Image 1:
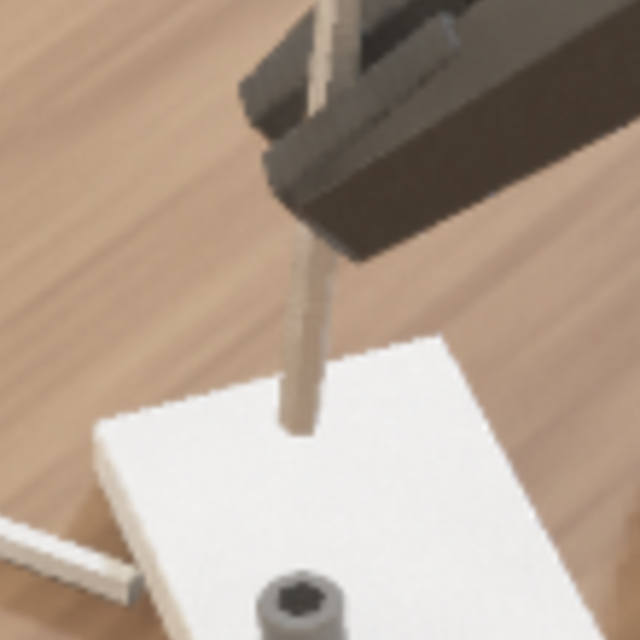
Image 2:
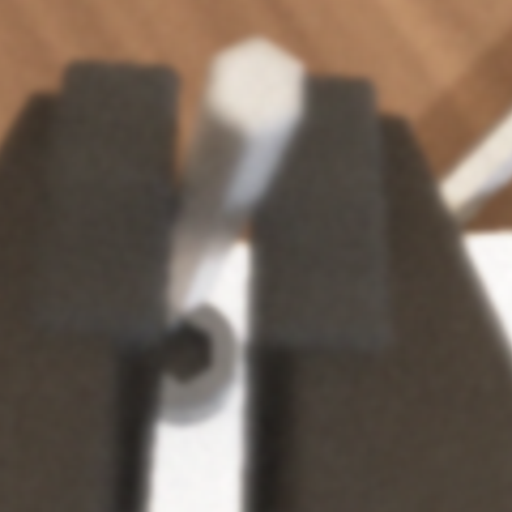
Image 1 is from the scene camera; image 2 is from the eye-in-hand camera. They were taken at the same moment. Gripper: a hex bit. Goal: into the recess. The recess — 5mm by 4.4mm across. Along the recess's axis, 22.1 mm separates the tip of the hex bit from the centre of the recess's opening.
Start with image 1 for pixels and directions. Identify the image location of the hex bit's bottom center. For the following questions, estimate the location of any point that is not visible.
[297, 425]
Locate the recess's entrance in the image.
[300, 599]
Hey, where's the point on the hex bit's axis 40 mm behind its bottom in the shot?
[334, 70]
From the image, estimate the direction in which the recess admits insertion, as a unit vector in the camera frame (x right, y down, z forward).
[0.08, 0.80, 0.60]
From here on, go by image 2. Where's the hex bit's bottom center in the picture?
[184, 279]
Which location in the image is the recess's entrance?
[183, 351]
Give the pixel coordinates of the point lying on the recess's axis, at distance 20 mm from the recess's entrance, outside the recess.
[185, 275]
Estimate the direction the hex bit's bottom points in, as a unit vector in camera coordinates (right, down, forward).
[-0.02, 0.33, 0.94]
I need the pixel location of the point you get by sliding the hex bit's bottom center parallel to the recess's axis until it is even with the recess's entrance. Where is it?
[182, 363]
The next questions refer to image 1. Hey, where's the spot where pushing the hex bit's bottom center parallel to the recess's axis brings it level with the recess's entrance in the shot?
[309, 598]
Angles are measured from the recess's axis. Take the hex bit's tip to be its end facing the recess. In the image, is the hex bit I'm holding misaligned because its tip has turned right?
No
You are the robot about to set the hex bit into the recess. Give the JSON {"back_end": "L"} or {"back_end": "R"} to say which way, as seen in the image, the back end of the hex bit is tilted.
{"back_end": "R"}
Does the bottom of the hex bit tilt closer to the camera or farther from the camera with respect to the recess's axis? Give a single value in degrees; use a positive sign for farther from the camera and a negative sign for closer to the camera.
-4
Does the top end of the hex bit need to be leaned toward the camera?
Yes
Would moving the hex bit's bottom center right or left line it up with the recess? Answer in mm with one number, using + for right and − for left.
-1
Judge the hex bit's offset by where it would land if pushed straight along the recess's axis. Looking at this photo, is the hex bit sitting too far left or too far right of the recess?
It's sitting too far right.
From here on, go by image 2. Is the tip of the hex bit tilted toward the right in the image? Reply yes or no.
no
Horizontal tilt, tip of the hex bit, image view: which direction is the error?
Left
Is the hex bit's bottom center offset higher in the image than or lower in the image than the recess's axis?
Lower
